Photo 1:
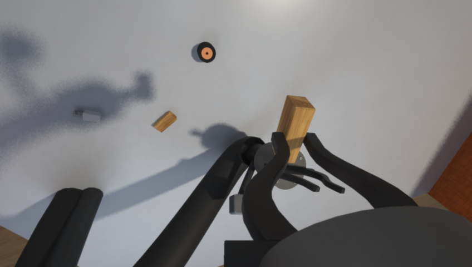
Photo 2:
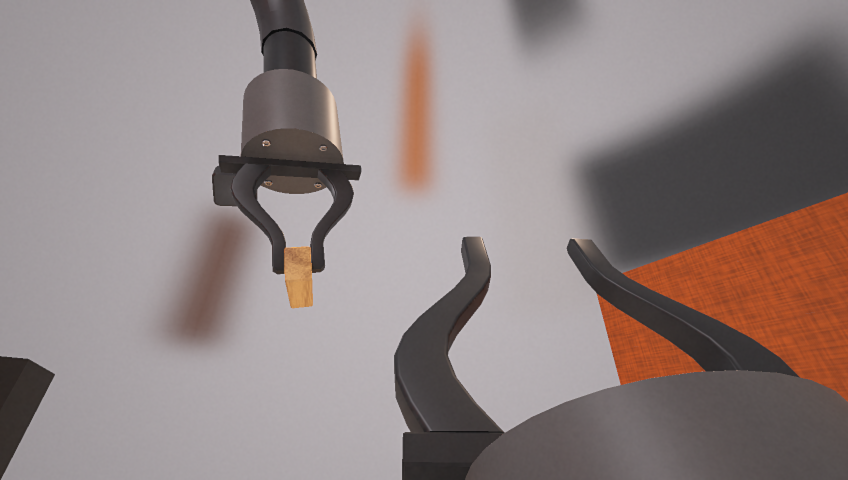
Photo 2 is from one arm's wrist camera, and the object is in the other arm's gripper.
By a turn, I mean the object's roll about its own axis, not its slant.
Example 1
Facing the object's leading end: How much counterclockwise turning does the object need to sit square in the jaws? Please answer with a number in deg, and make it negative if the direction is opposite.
-5
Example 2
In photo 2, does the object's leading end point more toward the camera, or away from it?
Toward
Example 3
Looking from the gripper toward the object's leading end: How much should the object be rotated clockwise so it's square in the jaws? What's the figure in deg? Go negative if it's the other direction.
-5
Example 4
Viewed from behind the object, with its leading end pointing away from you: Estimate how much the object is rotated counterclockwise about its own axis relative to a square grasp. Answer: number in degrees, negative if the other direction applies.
-5
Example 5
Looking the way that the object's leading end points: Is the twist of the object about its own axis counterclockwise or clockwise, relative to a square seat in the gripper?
Clockwise
